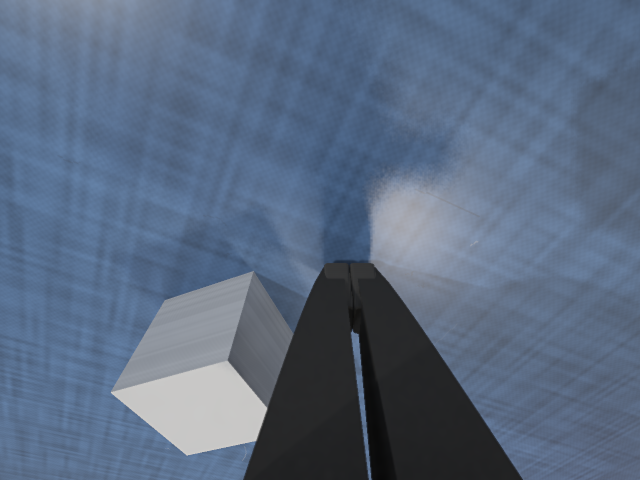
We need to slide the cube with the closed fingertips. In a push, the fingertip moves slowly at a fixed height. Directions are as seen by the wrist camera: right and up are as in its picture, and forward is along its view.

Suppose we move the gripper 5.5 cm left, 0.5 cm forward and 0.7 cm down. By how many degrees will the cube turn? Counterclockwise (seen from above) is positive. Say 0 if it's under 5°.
53
